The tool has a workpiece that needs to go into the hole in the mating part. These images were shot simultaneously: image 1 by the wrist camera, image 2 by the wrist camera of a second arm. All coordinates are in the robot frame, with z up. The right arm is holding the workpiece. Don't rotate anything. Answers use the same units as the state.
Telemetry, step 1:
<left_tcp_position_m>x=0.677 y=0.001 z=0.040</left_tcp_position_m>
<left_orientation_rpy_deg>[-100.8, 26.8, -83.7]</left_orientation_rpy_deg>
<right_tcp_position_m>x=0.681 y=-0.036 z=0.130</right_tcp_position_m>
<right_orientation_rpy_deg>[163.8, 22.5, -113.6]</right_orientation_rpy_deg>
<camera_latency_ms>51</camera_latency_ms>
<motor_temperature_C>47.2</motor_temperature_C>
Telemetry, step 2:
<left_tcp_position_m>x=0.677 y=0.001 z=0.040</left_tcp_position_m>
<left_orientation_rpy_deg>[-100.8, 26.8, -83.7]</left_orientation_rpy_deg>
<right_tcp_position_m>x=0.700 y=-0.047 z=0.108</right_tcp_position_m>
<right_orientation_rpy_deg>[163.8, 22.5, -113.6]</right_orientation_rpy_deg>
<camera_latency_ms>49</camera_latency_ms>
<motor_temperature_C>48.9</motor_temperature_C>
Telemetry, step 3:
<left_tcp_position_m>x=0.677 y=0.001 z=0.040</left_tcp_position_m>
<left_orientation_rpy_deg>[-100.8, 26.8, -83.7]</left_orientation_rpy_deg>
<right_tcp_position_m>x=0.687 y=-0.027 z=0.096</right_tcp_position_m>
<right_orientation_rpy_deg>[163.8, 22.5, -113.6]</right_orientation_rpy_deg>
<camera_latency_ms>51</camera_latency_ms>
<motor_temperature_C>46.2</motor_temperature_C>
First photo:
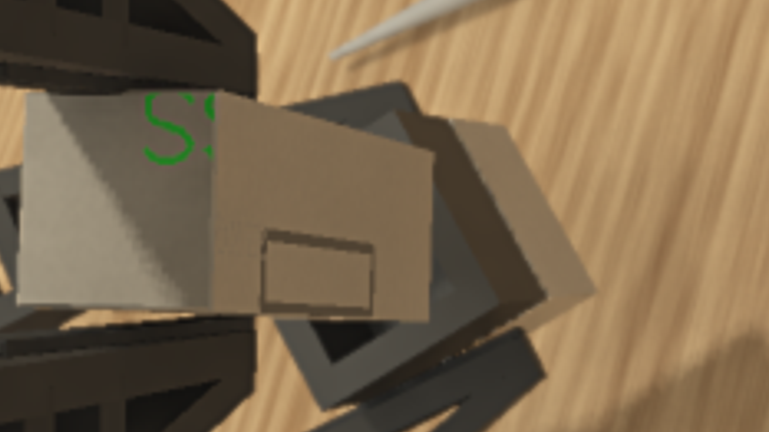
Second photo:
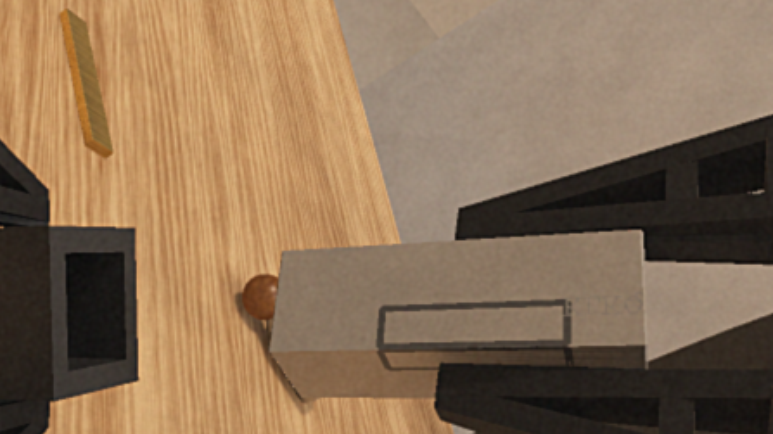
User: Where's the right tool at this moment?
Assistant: x=0.687 y=-0.027 z=0.096

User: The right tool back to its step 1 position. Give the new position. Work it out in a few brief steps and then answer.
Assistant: Now at x=0.687 y=-0.027 z=0.096
Move by x=-0.006 y=-0.009 z=0.034
x: 0.687 - 0.006 = 0.681
y: -0.027 - 0.009 = -0.036
z: 0.096 + 0.034 = 0.130
Final answer: x=0.681 y=-0.036 z=0.130
